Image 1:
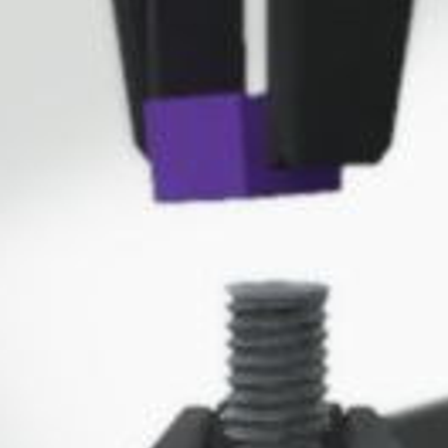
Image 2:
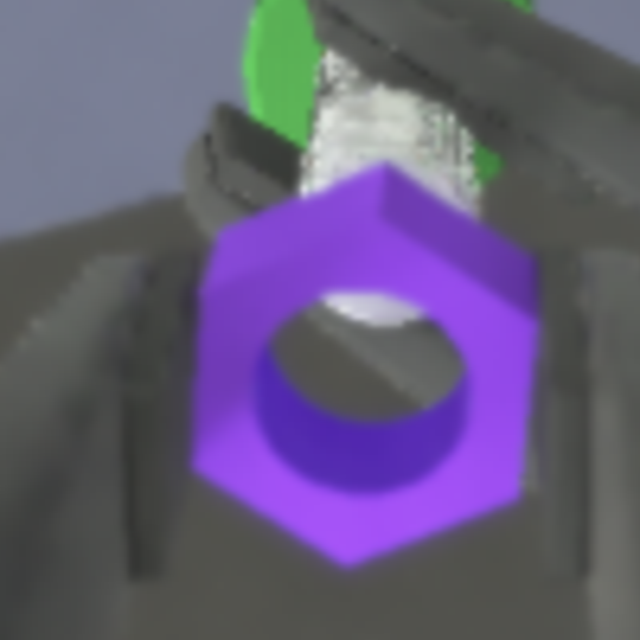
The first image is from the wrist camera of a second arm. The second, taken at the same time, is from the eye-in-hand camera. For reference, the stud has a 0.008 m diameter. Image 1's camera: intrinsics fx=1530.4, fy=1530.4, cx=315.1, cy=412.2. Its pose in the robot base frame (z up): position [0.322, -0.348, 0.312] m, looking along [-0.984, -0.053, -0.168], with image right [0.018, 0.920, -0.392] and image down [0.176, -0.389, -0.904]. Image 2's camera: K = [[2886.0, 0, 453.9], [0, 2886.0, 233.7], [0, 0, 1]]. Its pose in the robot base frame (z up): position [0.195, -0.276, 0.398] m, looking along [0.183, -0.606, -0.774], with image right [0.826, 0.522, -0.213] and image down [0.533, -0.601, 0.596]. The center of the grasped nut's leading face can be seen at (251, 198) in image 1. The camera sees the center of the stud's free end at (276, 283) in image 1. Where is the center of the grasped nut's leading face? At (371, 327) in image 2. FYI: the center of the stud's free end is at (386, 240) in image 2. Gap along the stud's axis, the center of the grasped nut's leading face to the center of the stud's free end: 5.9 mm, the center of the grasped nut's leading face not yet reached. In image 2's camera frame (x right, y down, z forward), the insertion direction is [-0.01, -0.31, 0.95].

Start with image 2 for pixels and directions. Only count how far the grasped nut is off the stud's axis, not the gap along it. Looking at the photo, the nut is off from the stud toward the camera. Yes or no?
No
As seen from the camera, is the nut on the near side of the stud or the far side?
far
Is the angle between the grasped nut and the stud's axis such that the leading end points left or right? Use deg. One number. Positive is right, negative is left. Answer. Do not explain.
2
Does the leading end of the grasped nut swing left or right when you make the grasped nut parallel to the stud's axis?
left
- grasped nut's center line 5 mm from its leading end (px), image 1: (245, 123)
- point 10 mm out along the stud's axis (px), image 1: (276, 137)
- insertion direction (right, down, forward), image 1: [0.00, 0.98, 0.18]
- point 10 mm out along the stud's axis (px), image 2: (382, 320)
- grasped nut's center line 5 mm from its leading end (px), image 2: (364, 376)
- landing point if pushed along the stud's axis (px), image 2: (374, 279)
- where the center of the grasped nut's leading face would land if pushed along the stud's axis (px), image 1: (251, 284)
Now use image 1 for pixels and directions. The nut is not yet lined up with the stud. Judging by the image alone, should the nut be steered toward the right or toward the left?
Toward the right
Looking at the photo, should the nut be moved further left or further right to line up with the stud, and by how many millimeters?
Further right, 1.8 mm
